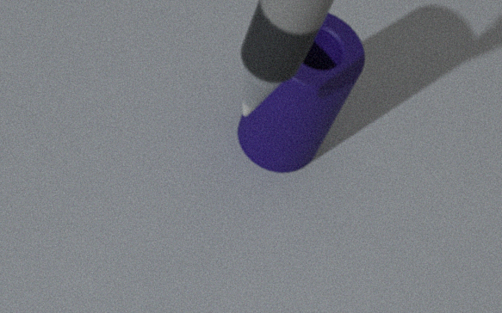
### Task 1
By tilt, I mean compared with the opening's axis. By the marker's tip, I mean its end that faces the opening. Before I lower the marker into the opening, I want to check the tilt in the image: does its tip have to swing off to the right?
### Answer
Yes

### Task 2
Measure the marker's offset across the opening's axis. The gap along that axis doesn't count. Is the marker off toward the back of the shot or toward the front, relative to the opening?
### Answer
Toward the front

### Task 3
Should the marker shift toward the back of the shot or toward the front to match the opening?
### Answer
Toward the back

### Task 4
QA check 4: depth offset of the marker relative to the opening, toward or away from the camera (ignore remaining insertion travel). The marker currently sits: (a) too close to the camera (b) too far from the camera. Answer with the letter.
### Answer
a

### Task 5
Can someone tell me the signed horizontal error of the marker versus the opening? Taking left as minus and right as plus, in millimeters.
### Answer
-11.3 mm

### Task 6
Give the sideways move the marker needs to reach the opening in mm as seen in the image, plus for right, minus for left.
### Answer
+11.3 mm
